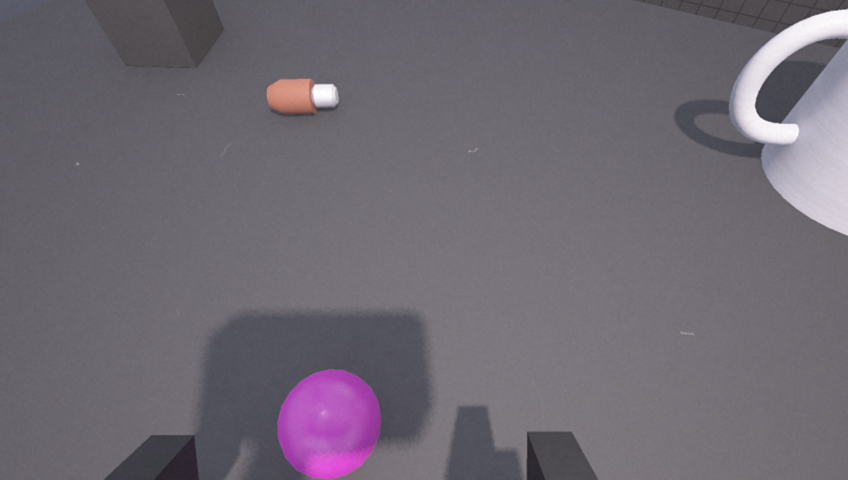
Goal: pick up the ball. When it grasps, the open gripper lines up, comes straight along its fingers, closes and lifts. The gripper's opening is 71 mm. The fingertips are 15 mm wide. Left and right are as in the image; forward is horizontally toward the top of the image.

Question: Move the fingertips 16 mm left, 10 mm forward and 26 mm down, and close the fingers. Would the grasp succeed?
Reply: No.

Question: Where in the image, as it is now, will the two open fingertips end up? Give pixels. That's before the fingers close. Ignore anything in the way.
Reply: (192, 442) and (446, 440)

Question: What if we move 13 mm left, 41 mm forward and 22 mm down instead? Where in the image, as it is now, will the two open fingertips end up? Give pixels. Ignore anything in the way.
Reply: (228, 334) and (454, 331)

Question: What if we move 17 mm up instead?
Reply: (157, 448) and (542, 445)

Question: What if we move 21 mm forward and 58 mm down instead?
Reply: (289, 426) and (490, 424)

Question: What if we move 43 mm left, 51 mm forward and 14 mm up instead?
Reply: (73, 239) and (341, 235)

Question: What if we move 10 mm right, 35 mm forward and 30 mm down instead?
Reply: (305, 359) and (527, 356)
